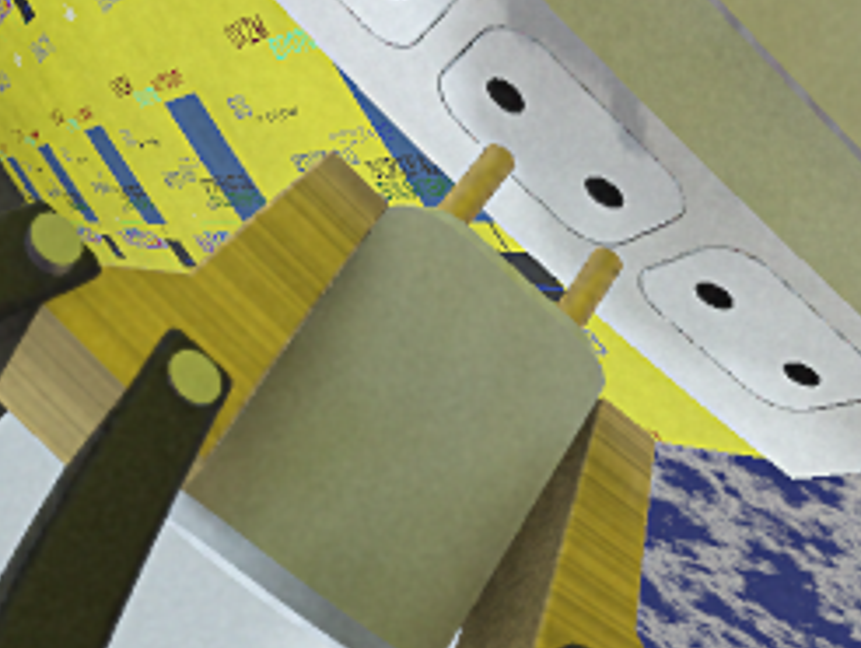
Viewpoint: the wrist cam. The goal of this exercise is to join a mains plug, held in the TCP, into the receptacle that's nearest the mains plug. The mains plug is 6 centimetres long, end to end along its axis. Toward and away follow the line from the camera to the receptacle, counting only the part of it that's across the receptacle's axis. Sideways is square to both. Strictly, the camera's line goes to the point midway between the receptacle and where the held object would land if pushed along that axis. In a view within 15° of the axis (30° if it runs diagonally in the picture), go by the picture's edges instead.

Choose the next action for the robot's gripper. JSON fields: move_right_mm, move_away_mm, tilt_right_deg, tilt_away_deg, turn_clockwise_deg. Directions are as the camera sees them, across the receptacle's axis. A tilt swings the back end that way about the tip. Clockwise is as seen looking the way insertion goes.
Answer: {"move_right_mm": -5.1, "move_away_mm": 4.7, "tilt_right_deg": 0, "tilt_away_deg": 1, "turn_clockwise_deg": 0}

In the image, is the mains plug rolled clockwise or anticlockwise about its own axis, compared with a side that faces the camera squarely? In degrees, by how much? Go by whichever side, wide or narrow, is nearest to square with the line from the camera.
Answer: clockwise, 12.8°

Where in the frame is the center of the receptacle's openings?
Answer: (555, 145)

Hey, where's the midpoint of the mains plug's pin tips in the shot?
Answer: (556, 206)

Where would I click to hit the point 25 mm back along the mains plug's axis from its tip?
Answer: (448, 356)

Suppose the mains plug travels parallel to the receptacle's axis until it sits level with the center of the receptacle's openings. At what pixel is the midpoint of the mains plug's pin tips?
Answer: (596, 153)

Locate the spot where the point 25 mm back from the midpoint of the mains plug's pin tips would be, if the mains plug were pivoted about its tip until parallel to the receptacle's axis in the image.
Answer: (447, 357)
